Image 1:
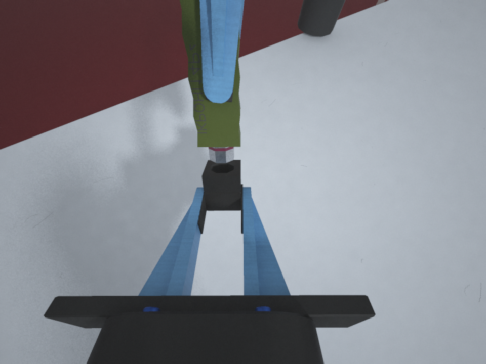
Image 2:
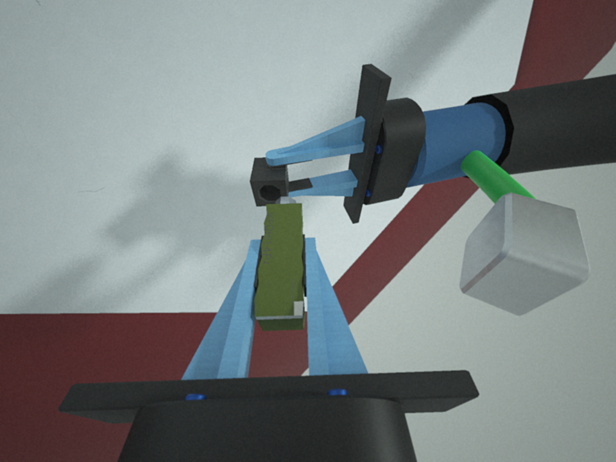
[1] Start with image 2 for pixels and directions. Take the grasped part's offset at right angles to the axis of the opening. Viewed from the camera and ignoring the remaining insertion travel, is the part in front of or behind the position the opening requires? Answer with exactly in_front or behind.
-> in_front

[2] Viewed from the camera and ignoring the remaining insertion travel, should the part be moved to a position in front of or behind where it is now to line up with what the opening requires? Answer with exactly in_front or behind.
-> behind

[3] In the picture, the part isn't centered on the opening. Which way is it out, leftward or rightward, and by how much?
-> Rightward, 9.7 mm

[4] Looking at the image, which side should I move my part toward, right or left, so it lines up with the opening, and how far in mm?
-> Left, 9.7 mm

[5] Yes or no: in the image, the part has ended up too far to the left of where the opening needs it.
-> No
